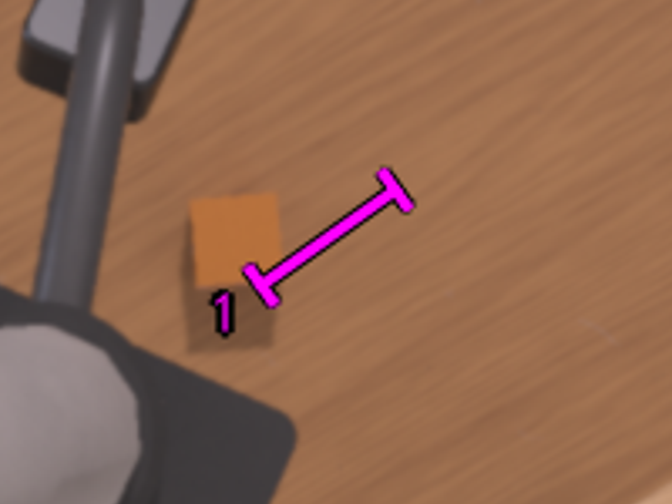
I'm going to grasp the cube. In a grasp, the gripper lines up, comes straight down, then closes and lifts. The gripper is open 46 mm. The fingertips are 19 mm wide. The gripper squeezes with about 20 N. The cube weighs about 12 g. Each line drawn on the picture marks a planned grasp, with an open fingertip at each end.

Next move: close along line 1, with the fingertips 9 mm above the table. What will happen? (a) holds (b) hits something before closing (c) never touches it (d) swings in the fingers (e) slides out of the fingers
b
